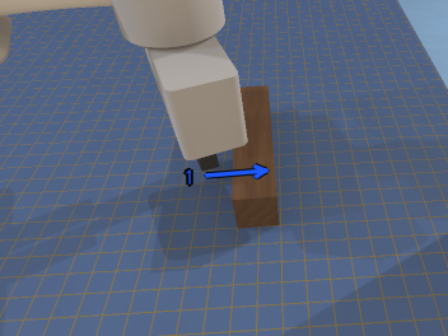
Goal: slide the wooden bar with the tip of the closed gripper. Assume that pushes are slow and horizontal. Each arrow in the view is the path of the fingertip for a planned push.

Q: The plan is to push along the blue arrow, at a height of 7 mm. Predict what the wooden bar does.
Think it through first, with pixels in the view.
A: The push goes from [206, 175] to [265, 170].
In the view, it goes mostly right.
The center of mass is at [254, 148]. Projected to the push's height, it's at [255, 156].
The push's line passes below the center of mass.
Pushing right, below the center of mass, turns it counterclockwise.
Answer: It slides, and turns counterclockwise by about 25° (seen from above).
